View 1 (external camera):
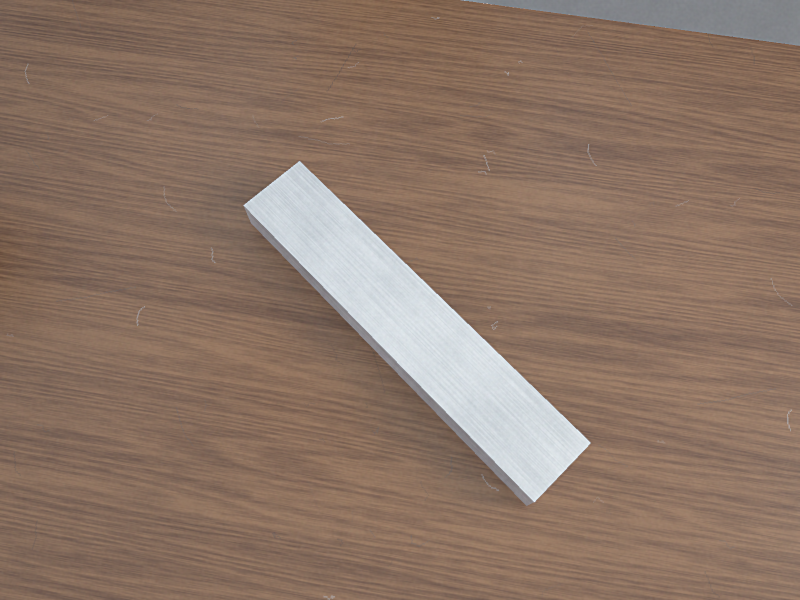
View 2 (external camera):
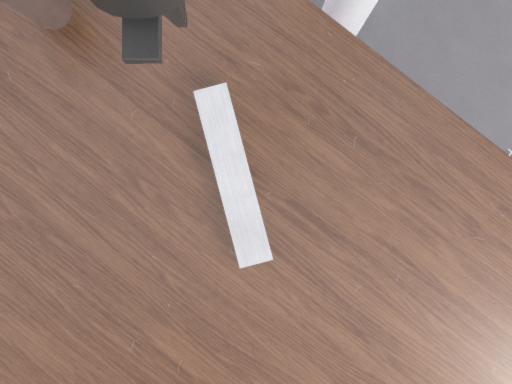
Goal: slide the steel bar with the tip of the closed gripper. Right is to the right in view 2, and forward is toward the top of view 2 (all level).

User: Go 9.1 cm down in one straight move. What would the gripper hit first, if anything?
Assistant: Nothing
